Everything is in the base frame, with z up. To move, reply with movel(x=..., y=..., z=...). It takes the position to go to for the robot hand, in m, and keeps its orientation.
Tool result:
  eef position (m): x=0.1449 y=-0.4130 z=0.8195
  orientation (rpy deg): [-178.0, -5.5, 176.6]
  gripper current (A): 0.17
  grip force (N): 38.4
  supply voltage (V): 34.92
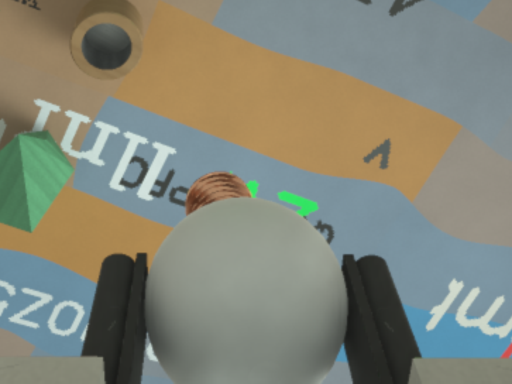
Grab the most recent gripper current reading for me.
0.17 A
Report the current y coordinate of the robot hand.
-0.4130 m
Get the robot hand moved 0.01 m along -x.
movel(x=0.1349, y=-0.4130, z=0.8195)
